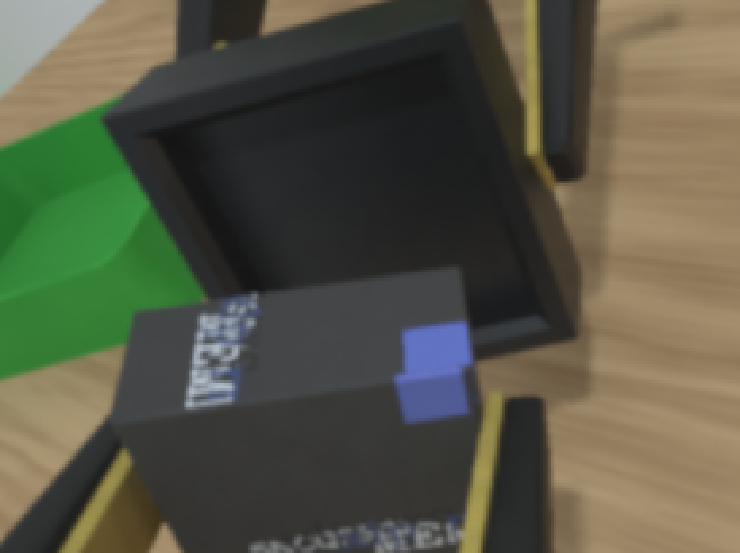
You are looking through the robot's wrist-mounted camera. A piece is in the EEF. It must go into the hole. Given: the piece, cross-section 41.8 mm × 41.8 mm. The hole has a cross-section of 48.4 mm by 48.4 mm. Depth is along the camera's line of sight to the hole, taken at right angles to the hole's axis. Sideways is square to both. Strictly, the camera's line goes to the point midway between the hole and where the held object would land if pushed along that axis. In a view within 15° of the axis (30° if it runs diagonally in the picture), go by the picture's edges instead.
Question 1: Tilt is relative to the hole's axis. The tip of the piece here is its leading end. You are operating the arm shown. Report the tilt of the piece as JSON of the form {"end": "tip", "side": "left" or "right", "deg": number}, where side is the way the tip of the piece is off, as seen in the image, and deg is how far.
{"end": "tip", "side": "left", "deg": 13}

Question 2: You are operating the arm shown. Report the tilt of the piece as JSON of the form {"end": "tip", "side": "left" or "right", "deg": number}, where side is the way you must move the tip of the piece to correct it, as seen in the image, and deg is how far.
{"end": "tip", "side": "right", "deg": 13}

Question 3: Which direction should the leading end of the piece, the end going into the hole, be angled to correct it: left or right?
right

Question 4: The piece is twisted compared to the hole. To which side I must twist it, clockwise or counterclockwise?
Counterclockwise

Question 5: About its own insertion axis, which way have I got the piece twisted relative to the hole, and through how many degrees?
Clockwise, through 13 degrees.

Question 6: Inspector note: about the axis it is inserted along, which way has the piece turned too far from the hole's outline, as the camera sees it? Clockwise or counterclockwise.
clockwise

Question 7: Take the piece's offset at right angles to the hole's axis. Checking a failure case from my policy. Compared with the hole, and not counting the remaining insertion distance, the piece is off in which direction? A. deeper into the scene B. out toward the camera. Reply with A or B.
A

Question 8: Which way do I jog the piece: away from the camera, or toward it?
toward

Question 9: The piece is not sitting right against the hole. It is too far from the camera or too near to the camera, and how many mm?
Too far from the camera, by 6 mm.

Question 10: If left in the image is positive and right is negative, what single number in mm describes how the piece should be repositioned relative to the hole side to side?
+6 mm

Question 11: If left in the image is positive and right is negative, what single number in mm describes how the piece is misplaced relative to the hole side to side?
-6 mm

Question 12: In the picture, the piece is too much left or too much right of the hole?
Too much right

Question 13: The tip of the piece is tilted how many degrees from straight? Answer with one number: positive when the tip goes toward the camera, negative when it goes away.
+2°
